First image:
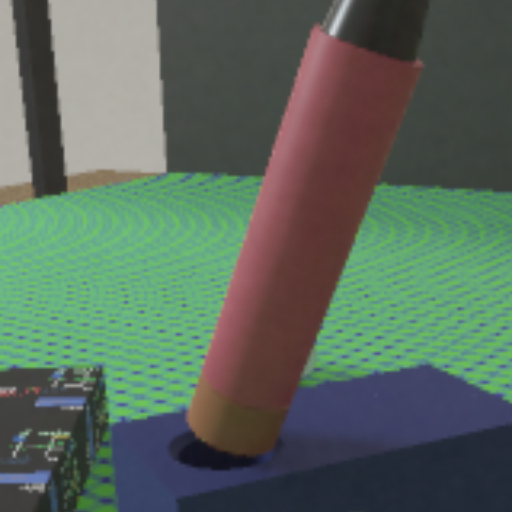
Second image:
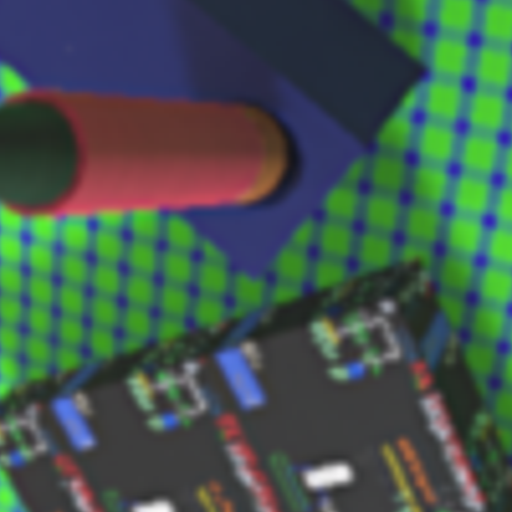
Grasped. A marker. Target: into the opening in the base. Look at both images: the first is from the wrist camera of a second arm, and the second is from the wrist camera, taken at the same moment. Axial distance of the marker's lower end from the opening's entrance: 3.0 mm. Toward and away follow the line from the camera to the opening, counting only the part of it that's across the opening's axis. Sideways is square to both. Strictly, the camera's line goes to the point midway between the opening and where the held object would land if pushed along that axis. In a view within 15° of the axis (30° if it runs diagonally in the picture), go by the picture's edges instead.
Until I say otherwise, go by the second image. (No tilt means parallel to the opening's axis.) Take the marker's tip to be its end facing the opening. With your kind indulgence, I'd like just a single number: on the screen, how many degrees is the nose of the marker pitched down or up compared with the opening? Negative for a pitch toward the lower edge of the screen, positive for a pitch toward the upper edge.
-16.0°
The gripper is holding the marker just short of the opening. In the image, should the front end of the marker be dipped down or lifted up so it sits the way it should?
up
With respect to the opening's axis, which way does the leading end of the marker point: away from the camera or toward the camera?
Away
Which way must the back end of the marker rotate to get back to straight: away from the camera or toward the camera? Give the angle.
Away from the camera, 13.5°
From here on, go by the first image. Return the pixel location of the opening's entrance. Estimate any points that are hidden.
(225, 445)
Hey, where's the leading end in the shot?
(230, 432)
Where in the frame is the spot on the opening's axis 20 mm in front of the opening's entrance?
(221, 348)
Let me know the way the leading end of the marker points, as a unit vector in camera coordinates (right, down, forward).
[-0.29, 0.81, 0.50]
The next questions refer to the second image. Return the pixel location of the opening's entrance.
(249, 153)
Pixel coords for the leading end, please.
(243, 153)
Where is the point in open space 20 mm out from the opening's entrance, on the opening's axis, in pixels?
(208, 193)
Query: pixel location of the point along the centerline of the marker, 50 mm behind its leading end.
(114, 153)
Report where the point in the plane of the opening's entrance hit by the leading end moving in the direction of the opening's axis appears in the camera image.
(248, 148)
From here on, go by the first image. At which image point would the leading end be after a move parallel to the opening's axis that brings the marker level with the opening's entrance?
(230, 446)
